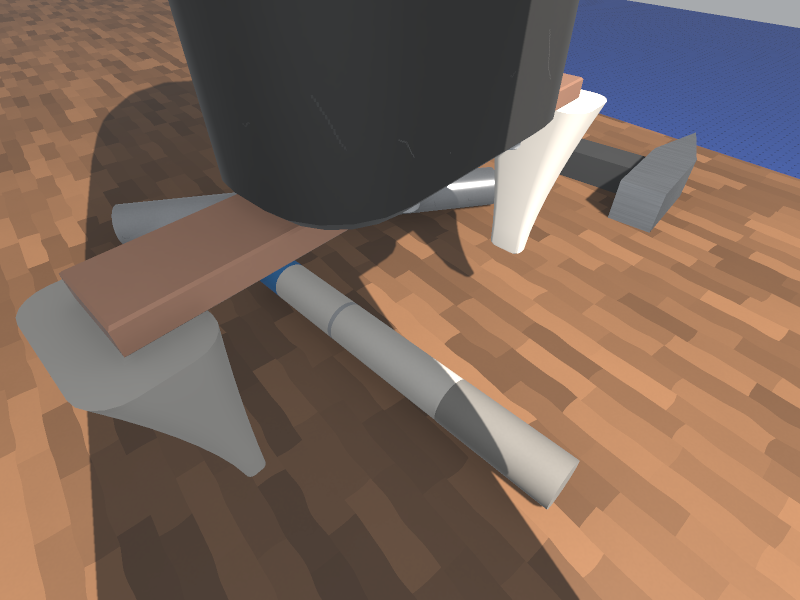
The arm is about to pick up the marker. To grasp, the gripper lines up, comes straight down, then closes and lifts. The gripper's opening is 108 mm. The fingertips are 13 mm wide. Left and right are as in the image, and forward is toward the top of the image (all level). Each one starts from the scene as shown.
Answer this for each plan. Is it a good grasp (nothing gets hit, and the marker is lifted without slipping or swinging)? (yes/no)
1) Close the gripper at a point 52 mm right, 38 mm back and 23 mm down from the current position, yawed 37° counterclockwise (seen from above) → no
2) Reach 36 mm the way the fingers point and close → no
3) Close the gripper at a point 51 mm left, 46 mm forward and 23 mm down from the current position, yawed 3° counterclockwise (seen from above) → yes
